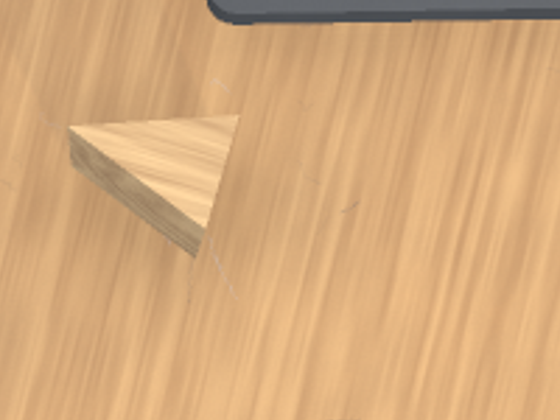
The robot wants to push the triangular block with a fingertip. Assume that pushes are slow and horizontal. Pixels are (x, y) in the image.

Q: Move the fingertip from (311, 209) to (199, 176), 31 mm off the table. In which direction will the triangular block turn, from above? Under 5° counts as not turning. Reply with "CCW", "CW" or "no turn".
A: no turn
